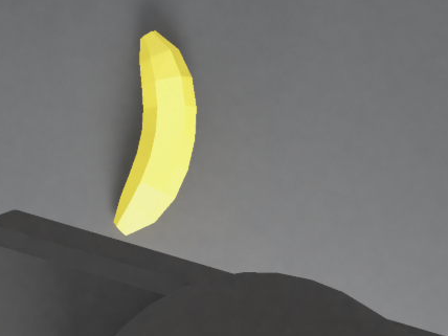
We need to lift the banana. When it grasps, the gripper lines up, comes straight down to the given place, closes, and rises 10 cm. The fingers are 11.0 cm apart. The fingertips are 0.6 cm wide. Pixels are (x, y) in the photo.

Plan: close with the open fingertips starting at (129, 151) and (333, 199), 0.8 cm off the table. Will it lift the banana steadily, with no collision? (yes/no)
yes
